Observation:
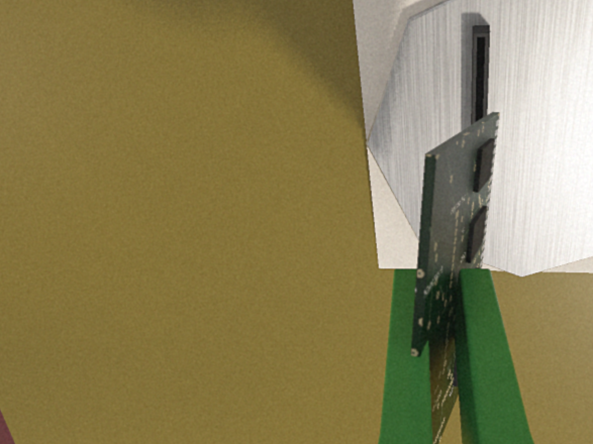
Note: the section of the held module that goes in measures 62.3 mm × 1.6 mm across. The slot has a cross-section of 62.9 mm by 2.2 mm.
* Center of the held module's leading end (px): (481, 247)
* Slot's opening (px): (478, 147)
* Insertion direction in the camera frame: [0.10, -0.57, 0.81]
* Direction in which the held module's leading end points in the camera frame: [0.30, -0.32, 0.90]
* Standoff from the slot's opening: 44.6 mm
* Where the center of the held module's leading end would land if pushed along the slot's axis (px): (480, 162)
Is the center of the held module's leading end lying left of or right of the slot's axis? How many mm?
Right, 0.5 mm
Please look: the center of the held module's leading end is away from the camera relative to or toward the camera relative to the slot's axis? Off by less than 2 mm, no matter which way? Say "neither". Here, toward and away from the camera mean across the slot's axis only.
Away
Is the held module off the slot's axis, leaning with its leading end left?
No
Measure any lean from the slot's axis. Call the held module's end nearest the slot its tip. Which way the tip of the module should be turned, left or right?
It should be turned to the left.
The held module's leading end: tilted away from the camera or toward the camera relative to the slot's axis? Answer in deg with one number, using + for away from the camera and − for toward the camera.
16
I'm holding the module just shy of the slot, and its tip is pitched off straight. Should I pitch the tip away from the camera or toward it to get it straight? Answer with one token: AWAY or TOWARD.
TOWARD
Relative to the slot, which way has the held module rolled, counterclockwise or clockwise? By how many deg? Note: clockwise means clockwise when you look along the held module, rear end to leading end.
Clockwise, 3°
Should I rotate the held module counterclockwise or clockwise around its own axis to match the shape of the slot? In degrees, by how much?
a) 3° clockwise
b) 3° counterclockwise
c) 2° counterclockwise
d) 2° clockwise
b
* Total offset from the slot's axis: 4.9 mm
